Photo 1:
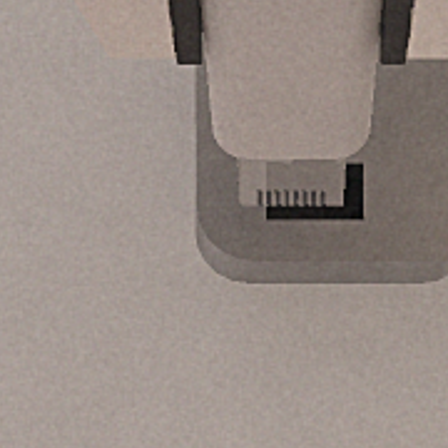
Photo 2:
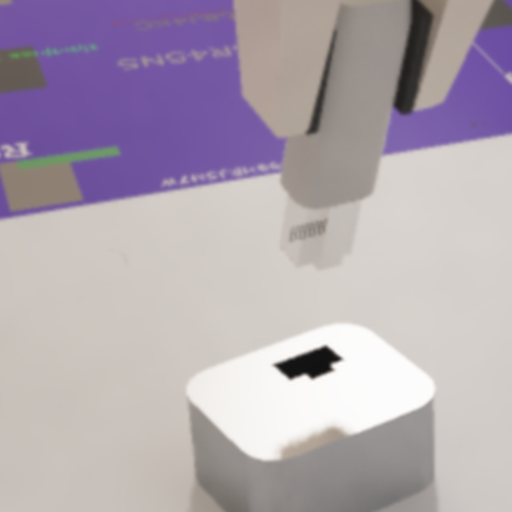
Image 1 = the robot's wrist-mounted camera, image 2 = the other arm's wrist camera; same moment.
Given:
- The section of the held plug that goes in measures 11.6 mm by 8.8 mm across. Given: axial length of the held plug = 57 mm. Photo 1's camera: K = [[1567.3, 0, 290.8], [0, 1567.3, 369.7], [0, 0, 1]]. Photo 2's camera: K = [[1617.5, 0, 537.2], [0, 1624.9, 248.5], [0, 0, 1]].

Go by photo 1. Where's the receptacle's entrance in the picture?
(315, 191)

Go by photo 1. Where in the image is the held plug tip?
(291, 180)

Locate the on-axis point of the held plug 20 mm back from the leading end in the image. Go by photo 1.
(291, 88)

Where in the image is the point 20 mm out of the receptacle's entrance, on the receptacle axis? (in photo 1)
(329, 155)

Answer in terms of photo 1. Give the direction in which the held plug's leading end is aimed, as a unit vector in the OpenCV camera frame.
[0.00, 0.35, 0.94]

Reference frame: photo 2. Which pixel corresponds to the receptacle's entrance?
(308, 362)

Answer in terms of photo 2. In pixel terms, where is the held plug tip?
(315, 250)

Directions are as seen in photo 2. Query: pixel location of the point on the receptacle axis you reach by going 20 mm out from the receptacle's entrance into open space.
(302, 268)

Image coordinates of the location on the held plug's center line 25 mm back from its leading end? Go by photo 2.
(335, 141)

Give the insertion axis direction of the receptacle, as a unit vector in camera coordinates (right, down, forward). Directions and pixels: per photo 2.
[-0.02, 0.88, 0.48]

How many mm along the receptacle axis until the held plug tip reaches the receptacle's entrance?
21 mm

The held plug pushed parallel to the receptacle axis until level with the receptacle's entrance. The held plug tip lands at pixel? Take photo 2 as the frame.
(320, 347)

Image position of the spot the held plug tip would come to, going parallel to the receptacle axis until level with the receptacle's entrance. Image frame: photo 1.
(280, 215)

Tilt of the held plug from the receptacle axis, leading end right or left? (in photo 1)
Right

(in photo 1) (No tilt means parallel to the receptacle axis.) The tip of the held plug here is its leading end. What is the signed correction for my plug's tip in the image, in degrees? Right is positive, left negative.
-3.8°

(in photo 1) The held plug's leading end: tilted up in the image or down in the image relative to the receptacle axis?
Down

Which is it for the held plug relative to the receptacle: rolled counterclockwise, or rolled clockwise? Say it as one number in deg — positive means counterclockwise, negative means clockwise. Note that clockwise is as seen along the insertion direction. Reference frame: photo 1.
-1.0

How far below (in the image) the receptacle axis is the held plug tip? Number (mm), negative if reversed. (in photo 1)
3

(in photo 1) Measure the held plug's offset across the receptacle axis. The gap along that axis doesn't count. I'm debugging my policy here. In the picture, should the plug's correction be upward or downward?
Upward
